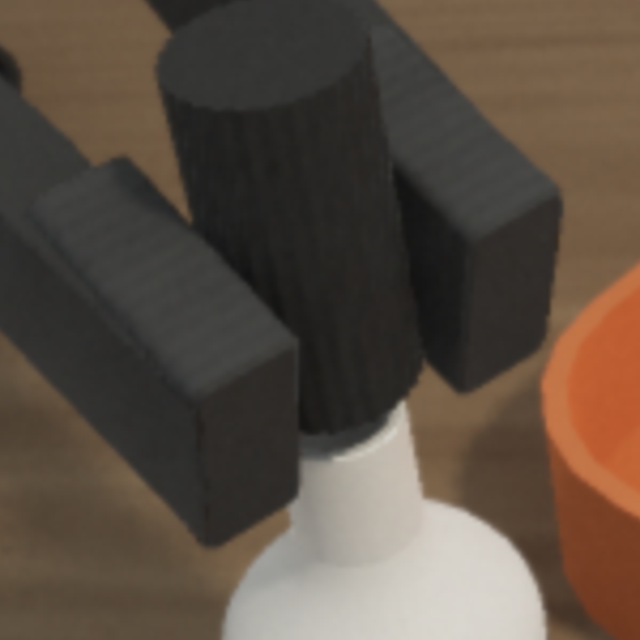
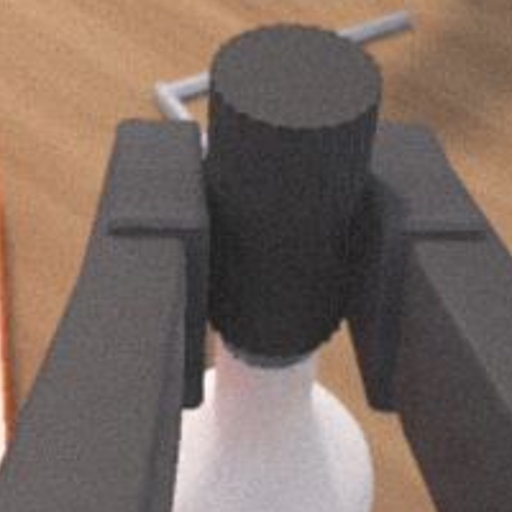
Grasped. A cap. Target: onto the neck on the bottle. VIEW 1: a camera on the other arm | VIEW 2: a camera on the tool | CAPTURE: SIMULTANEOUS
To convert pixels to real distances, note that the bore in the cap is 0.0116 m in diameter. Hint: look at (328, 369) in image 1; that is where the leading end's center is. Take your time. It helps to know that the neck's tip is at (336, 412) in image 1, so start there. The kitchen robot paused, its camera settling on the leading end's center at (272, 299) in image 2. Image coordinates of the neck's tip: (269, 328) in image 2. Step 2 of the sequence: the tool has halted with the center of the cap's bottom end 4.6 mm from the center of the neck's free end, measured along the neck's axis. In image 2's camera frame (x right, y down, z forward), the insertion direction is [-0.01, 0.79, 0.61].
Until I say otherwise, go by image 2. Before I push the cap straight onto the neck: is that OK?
Yes. It's lined up and straight, so push it straight on.
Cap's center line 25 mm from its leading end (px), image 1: (273, 106)
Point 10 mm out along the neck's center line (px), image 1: (316, 316)
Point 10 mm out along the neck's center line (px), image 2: (276, 264)
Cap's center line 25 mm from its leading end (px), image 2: (291, 114)
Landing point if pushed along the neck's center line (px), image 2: (269, 328)
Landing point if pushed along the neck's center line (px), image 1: (337, 413)
